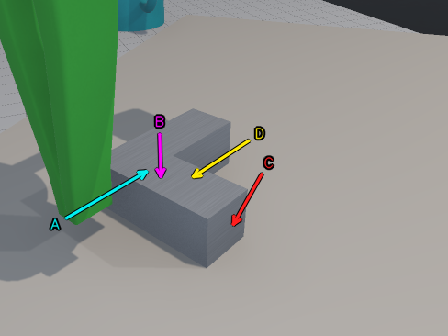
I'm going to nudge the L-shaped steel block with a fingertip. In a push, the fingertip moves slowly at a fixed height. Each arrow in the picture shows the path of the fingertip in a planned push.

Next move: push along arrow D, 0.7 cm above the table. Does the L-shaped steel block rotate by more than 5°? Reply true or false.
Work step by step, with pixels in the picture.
The push goes from [248, 140] to [193, 176].
In the picture, it goes mostly left.
The center of mass is at [174, 177]. Projected to the push's height, it's at [174, 188].
The push's line passes through the center of mass.
Pushing left, through the center of mass, slides it with almost no turn.
Answer: false
